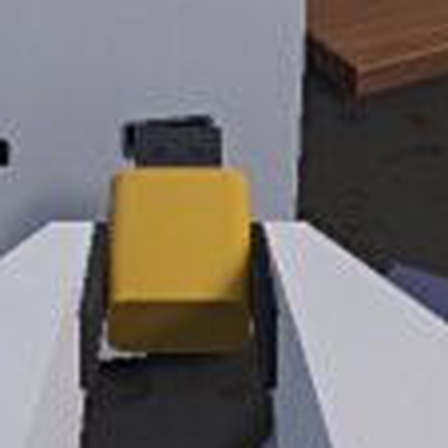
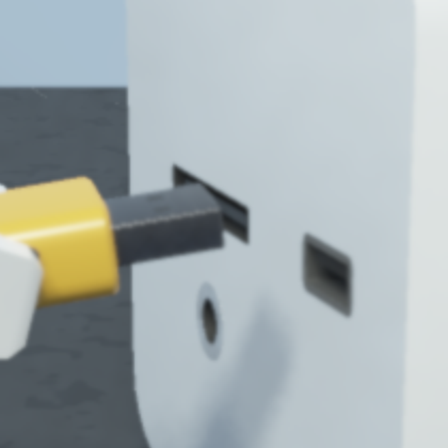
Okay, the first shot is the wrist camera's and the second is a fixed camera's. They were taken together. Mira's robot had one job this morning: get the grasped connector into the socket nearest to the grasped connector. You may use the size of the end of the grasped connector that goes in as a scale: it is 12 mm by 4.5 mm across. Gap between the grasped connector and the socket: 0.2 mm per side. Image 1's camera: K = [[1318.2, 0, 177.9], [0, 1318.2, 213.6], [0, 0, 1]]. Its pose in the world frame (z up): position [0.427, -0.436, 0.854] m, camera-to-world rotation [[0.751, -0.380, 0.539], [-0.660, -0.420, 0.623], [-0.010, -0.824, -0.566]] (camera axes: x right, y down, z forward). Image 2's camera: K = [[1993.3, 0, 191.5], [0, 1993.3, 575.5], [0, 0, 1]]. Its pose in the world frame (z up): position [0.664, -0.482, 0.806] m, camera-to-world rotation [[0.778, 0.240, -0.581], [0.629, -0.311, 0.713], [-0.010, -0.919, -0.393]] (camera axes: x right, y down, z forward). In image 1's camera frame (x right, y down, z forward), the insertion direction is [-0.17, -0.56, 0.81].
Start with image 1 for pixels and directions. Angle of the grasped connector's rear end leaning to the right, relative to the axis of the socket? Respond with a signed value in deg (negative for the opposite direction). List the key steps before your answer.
Tip at (178, 138)
30 mm back along its center line: (178, 288)
If it were straight, that would be at (218, 263)
The difference has a component of 46.4 px to the left
At about 8.06 px/mm, that's 46.4 / 8.06 = 5.8 mm
Its rear end leans asin(5.8 / 30) = 11° that way, so its tip points to the right
Answer: -11

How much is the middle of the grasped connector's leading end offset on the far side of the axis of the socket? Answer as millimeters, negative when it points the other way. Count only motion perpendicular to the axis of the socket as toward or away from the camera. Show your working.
Image 1: tip at (178, 138), socket at (167, 137)
Image 2: tip at (213, 215), socket at (327, 274)
Let g be the gap along the axis, d the offset away from image 1's camera, and s the offset to the right in image 1
s ≈ 1.5 mm
In image 1 it looks 0.7 mm out along the axis: 0.53 g + 0.85 d - 0.01 s = 0.7
In image 2 it looks 11.6 mm out along the axis: 0.92 g + 0.01 d - 0.38 s = 11.6
Solving: g = 13.3 mm, d = -7.5 mm
Answer: -7.5
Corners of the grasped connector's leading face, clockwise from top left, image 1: (135, 126), (221, 126), (220, 151), (136, 151)
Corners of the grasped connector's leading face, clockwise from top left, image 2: (201, 182), (220, 207), (226, 248), (206, 222)
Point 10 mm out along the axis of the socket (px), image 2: (242, 282)
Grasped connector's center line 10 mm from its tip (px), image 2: (122, 230)
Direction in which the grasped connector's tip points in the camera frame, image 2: [0.98, -0.19, 0.10]
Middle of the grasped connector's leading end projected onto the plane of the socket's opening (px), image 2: (326, 204)
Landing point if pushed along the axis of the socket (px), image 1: (163, 93)

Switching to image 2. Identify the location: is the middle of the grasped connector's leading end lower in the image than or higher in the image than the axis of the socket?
Higher
